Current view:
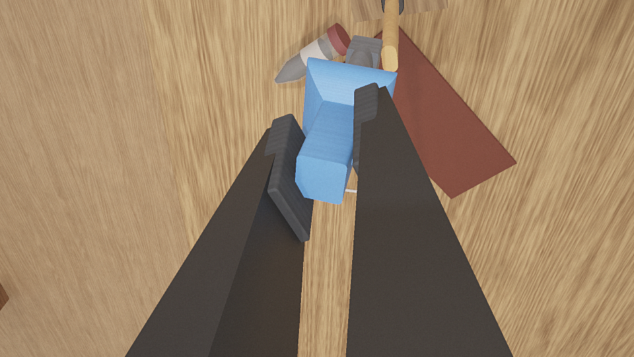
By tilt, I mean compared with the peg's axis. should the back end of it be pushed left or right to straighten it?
right
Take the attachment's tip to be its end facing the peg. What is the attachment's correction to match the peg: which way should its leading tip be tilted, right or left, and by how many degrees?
Left, 5.5 degrees
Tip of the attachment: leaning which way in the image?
Right
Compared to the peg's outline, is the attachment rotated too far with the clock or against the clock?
with
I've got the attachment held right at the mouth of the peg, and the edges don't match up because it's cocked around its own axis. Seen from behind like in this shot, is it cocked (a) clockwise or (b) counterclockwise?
a
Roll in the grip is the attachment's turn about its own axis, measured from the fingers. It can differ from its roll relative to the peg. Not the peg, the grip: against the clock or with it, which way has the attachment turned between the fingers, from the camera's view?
with
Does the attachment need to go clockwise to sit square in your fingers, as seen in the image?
No
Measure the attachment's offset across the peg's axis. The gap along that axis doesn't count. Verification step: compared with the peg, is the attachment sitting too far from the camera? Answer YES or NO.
NO
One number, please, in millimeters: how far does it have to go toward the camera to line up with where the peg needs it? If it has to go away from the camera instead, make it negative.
-1.3 mm
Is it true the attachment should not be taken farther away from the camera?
No
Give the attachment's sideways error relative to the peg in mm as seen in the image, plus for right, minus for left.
-9.2 mm
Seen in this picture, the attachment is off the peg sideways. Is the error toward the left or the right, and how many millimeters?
Toward the left, 9.2 mm
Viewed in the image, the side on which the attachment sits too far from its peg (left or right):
Left
